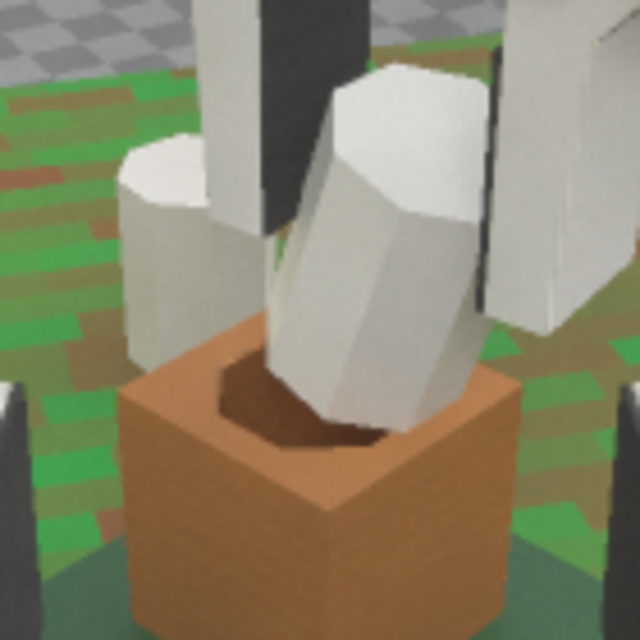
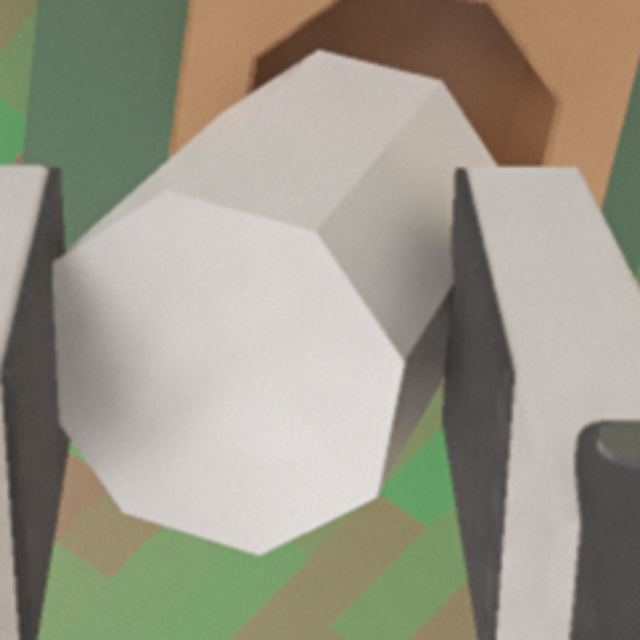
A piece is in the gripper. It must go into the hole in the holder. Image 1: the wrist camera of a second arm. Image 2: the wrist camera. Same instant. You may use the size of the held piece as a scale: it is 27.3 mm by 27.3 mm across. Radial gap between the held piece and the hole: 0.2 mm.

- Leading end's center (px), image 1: (363, 351)
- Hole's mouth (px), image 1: (320, 387)
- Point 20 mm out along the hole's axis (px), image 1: (321, 260)
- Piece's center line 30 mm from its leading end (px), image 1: (424, 188)
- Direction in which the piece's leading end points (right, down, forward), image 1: [-0.24, 0.60, 0.76]
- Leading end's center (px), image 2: (353, 208)
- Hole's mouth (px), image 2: (397, 140)
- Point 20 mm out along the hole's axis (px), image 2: (412, 232)
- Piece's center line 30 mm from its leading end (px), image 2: (247, 339)
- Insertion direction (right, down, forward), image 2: [0.00, -0.47, 0.88]
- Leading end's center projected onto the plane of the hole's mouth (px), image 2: (351, 186)
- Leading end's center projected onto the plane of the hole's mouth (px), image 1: (362, 382)
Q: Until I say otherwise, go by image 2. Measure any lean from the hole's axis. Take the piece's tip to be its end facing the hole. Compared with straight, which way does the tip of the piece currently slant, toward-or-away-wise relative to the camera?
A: Away from the camera
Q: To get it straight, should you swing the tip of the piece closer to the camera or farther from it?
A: closer
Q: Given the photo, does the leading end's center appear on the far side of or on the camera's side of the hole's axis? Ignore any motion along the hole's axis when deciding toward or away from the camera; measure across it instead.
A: Far side
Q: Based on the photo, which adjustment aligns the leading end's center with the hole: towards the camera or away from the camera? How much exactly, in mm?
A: Towards, 3.9 mm
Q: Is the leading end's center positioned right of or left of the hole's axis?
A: Left
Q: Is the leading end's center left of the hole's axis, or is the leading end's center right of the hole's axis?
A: Left
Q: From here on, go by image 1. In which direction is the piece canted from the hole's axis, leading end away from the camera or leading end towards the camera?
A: Away
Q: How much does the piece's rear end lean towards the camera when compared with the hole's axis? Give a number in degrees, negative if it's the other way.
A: 13
